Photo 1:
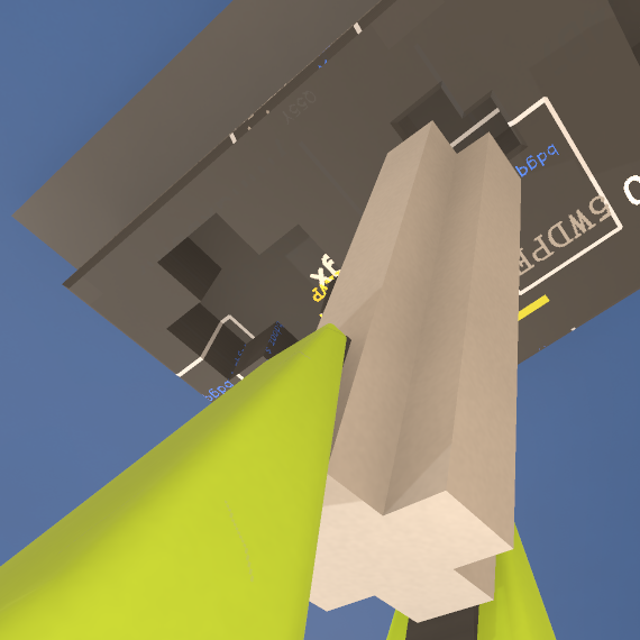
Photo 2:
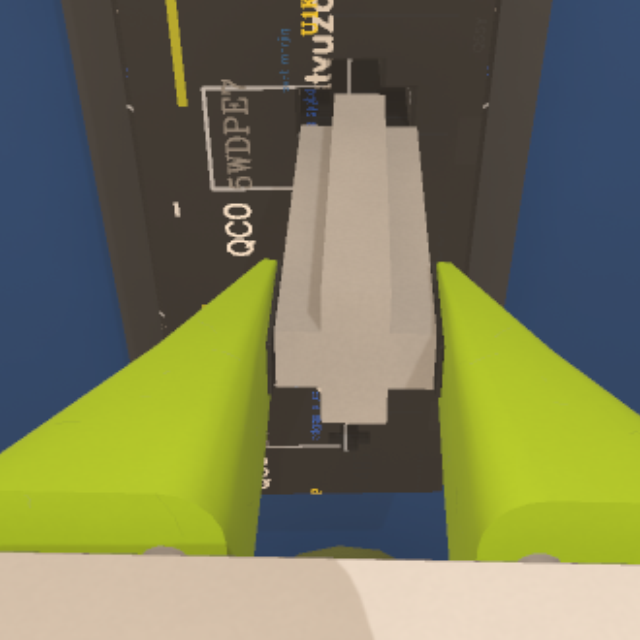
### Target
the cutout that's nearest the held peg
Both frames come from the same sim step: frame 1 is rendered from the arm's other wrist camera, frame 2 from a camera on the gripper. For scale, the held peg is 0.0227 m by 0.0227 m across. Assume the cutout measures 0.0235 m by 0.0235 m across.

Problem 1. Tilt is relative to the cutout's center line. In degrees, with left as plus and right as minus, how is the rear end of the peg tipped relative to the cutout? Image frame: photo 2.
+1.8°
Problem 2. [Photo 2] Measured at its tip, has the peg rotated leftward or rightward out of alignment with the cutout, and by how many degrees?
Rightward, 1.8°
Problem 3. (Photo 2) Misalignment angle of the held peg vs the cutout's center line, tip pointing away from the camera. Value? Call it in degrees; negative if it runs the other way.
10.7
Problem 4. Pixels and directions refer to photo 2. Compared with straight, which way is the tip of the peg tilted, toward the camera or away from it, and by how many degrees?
Away from the camera, 10.7°
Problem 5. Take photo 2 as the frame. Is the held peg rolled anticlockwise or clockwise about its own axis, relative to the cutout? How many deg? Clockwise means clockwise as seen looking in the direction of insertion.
0.0 degrees
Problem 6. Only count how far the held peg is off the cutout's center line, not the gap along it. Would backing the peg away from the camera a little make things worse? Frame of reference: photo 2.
No
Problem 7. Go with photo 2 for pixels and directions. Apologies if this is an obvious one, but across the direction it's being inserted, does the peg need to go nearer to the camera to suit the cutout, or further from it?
further
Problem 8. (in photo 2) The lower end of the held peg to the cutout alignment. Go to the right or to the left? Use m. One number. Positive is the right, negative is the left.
-0.0002
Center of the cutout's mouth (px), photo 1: [456, 159]
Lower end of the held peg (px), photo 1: [451, 191]
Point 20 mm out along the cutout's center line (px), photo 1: [461, 192]
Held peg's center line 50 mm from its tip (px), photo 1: [412, 387]
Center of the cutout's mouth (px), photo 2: [355, 111]
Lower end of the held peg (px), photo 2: [358, 148]
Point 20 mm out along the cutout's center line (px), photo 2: [358, 167]
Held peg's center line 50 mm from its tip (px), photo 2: [356, 279]
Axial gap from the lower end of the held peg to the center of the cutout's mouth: 0.0163 m
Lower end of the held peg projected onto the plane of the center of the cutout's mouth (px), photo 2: [356, 103]
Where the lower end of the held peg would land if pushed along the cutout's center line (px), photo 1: [448, 165]
